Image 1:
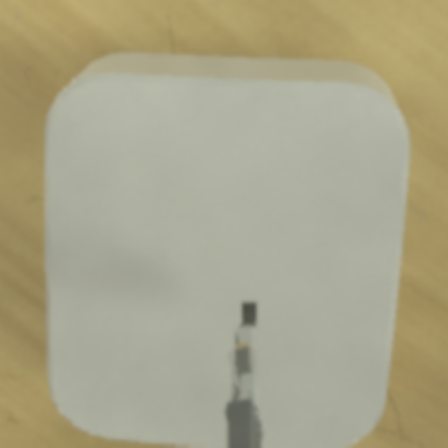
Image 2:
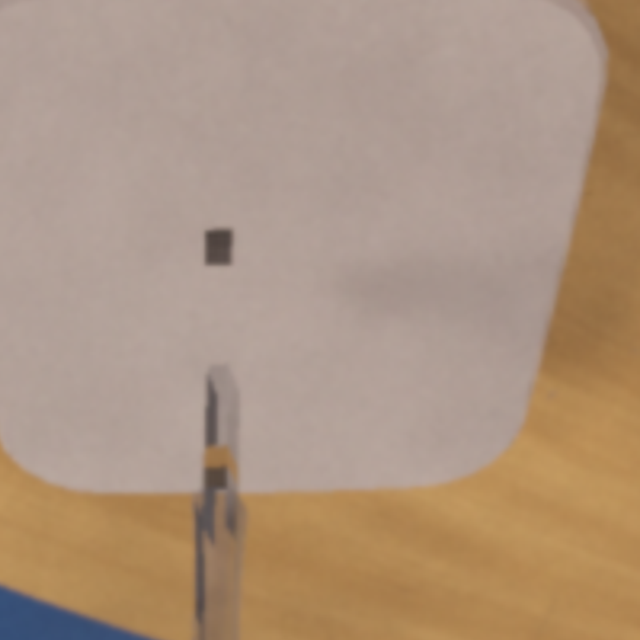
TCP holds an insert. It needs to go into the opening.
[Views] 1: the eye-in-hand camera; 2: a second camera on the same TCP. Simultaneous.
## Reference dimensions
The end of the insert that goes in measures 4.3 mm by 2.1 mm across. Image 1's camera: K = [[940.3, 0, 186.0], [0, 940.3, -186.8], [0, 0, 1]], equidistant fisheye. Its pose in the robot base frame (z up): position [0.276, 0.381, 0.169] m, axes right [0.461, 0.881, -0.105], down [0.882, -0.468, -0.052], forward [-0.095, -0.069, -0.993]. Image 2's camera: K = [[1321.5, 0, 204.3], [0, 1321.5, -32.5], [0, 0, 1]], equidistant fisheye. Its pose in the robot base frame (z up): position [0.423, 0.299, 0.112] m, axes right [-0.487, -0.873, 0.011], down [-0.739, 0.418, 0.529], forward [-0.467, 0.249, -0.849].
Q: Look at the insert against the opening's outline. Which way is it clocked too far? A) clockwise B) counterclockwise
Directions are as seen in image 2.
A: B
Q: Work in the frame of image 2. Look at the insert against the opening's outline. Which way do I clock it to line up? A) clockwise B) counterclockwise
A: A
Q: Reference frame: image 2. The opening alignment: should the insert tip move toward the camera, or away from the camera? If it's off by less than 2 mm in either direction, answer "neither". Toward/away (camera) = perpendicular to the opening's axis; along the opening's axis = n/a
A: Toward
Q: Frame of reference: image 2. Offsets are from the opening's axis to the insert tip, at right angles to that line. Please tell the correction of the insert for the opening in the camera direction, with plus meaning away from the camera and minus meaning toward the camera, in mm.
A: -3.1 mm
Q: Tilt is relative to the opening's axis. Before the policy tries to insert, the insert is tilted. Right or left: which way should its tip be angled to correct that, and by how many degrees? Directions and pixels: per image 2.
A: Left, 2 degrees
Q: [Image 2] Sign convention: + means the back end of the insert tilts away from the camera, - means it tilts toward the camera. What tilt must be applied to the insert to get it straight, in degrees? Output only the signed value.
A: -8
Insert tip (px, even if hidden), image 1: [244, 336]
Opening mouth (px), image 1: [249, 314]
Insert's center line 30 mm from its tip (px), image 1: [244, 413]
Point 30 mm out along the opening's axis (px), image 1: [239, 405]
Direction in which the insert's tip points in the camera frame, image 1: [0.06, 0.20, 0.98]
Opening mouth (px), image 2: [219, 247]
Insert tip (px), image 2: [223, 374]
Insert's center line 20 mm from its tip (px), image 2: [218, 571]
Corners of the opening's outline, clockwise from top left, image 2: [205, 229], [233, 229], [232, 265], [205, 265]
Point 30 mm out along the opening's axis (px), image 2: [226, 498]
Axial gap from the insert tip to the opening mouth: 1.37 cm
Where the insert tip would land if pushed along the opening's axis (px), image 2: [220, 269]
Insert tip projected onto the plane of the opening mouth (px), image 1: [248, 299]
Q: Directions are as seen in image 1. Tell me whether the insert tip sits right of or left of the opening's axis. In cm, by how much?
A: Left, 0.03 cm
